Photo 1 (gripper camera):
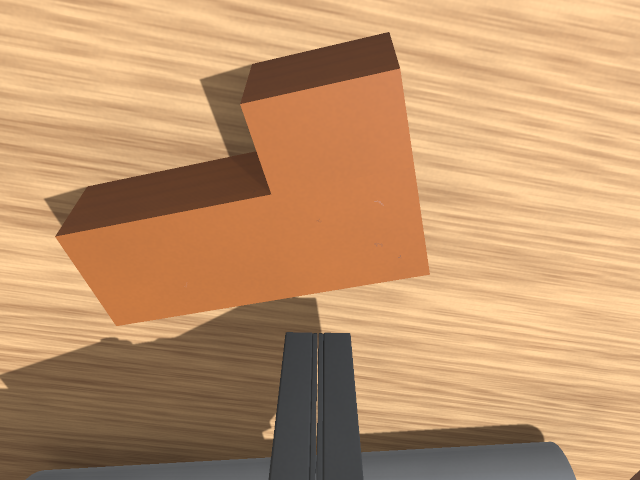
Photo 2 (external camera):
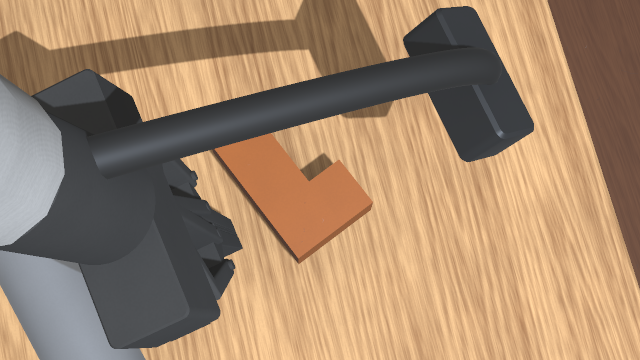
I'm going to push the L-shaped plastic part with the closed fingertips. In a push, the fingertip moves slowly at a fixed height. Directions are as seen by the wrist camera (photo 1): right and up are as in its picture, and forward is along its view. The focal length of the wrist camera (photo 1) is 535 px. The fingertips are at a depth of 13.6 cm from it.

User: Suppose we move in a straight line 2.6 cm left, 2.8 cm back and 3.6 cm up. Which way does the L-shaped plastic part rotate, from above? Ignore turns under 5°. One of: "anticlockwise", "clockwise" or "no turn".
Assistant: clockwise

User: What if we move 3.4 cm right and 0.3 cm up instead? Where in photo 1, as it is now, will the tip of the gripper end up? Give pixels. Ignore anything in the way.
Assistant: (450, 342)

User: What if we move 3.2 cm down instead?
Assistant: (317, 478)

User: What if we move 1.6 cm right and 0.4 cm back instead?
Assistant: (382, 356)

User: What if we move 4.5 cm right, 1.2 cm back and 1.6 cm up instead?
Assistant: (511, 296)

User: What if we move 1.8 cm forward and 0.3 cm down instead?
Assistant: (318, 351)
